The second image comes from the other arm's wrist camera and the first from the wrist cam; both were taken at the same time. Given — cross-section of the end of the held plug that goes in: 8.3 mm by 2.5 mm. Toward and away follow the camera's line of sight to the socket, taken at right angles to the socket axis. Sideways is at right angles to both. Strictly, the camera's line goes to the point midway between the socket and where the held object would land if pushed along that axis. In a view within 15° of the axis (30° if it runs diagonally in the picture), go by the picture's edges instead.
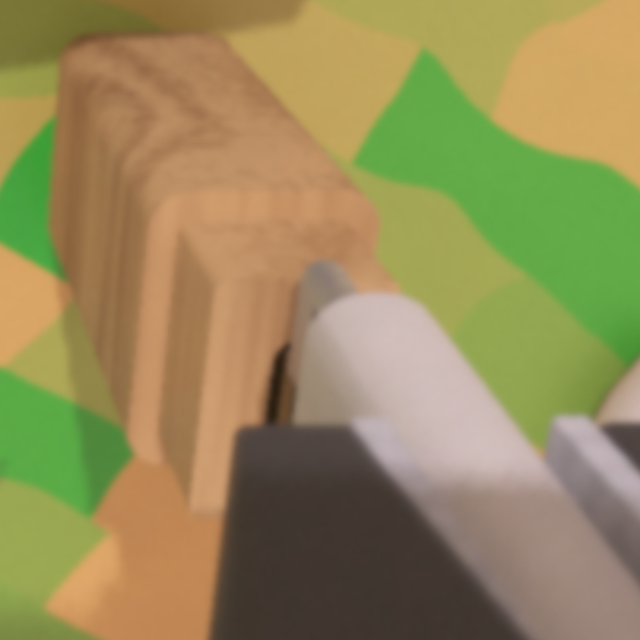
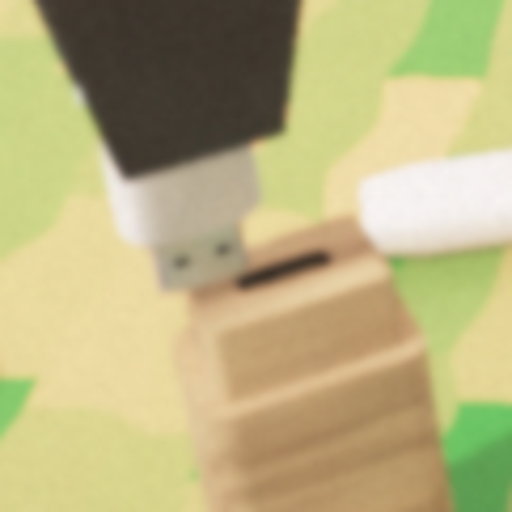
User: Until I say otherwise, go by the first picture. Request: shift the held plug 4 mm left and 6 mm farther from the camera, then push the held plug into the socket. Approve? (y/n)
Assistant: Yes. It's already straight, so go ahead.

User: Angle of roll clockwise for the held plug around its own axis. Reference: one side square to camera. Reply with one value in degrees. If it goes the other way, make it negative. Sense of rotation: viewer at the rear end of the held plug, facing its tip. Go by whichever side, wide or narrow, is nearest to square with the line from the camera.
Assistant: 34
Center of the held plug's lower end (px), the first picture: (315, 321)
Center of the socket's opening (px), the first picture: (291, 403)
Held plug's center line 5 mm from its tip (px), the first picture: (344, 369)
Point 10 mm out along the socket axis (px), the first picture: (355, 510)
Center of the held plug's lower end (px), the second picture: (204, 277)
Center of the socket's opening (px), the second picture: (284, 270)
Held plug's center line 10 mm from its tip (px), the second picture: (185, 187)
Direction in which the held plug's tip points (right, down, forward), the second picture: [0.03, 0.83, 0.56]
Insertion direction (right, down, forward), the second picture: [0.04, 0.85, 0.53]
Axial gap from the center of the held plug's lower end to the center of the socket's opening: 2 mm
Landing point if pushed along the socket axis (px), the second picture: (208, 296)
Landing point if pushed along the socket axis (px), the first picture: (302, 302)

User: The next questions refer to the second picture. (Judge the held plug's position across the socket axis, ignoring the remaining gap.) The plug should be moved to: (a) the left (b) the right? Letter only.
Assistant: b

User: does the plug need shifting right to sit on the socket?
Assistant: yes
